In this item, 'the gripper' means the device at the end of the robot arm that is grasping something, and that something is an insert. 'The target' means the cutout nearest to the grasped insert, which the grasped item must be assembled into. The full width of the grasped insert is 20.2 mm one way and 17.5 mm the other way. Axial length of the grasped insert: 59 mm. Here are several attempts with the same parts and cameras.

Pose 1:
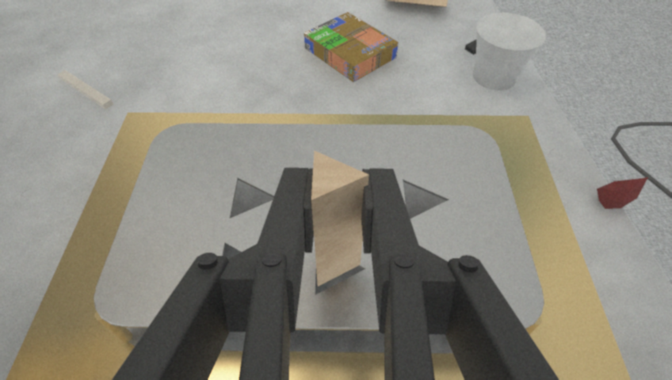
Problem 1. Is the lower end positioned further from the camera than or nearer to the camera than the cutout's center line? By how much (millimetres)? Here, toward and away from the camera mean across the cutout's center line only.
nearer, 0.8 mm

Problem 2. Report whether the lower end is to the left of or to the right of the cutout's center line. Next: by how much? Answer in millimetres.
left, 0.1 mm
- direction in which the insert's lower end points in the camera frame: [0.00, 0.61, 0.79]
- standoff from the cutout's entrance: 5.2 mm

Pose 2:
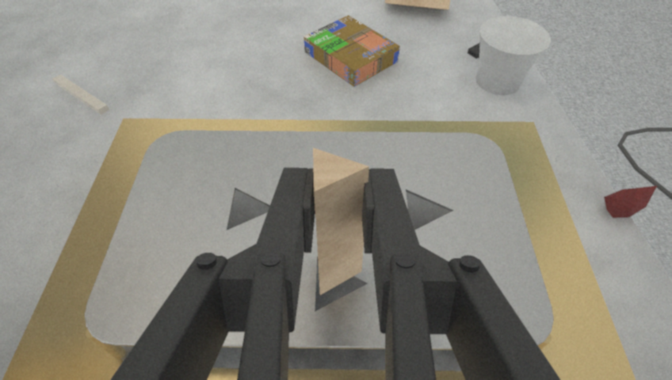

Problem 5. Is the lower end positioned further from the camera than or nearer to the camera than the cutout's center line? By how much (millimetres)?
further, 2.8 mm

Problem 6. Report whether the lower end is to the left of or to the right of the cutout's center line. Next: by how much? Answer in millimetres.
right, 0.1 mm
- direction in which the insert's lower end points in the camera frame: [0.00, 0.70, 0.72]
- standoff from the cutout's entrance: 3.7 mm

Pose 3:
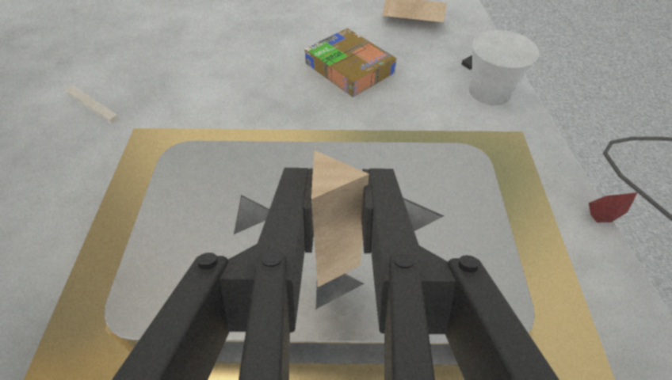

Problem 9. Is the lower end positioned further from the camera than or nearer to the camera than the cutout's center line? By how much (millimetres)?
0.0 mm

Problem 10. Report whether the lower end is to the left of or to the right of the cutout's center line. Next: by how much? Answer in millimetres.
0.0 mm
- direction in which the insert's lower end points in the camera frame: [0.00, 0.62, 0.78]
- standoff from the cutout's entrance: 16.8 mm

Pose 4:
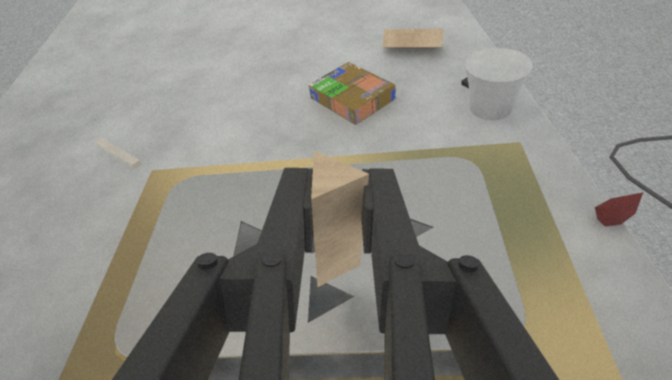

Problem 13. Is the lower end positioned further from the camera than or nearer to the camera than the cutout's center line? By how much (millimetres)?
nearer, 1.9 mm

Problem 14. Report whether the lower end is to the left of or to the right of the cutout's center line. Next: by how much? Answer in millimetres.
right, 6.9 mm
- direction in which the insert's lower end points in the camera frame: [0.00, 0.62, 0.78]
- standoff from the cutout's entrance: 26.9 mm

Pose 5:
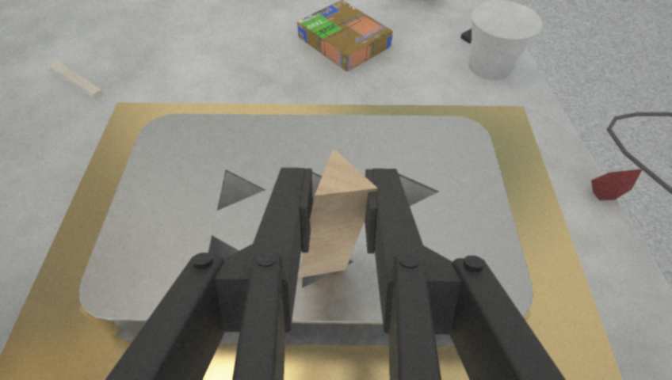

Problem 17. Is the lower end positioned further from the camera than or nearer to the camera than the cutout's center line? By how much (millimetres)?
nearer, 0.9 mm

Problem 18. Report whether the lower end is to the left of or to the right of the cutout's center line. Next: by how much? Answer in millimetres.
left, 0.6 mm
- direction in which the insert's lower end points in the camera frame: [-0.15, 0.58, 0.80]
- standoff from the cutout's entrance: 1.9 mm

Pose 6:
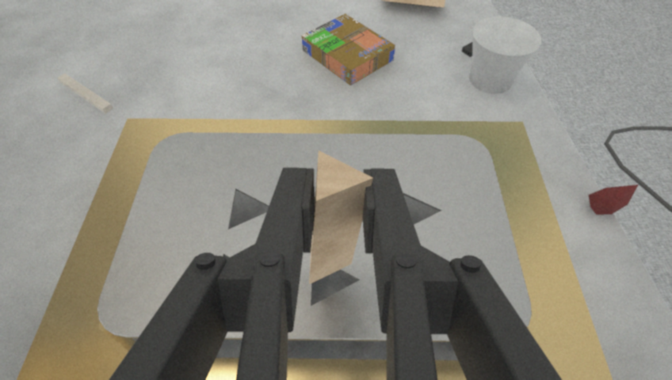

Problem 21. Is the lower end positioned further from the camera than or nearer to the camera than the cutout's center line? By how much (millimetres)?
further, 1.4 mm

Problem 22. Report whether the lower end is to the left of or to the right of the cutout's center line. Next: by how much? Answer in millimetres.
left, 1.4 mm
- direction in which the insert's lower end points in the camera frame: [-0.09, 0.60, 0.80]
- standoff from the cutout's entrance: 13.8 mm

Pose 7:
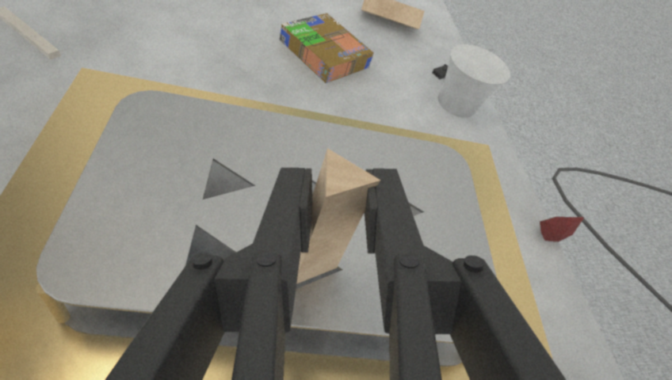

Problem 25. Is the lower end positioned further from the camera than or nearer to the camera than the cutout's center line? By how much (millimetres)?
further, 0.4 mm

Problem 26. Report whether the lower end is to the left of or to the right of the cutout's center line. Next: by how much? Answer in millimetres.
left, 0.3 mm
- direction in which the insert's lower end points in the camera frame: [-0.23, 0.61, 0.76]
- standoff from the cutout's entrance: 0.2 mm

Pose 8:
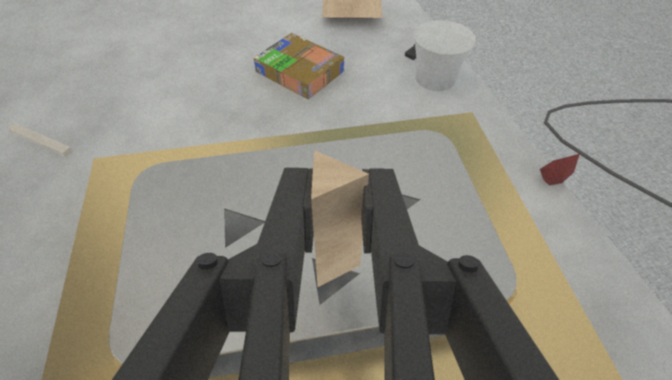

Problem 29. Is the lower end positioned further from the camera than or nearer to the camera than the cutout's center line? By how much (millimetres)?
nearer, 6.1 mm

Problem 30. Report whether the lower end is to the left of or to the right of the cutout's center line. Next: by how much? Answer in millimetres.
right, 0.9 mm
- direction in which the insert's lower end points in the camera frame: [0.00, 0.62, 0.78]
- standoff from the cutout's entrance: 23.8 mm
